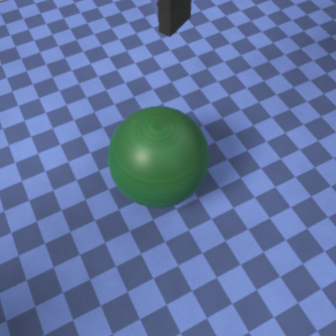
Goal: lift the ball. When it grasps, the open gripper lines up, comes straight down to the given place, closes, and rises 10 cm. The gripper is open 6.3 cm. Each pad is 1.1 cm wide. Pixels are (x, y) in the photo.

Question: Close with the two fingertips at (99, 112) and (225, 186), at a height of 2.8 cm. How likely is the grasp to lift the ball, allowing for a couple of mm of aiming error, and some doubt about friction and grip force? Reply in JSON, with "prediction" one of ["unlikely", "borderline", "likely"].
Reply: {"prediction": "borderline"}
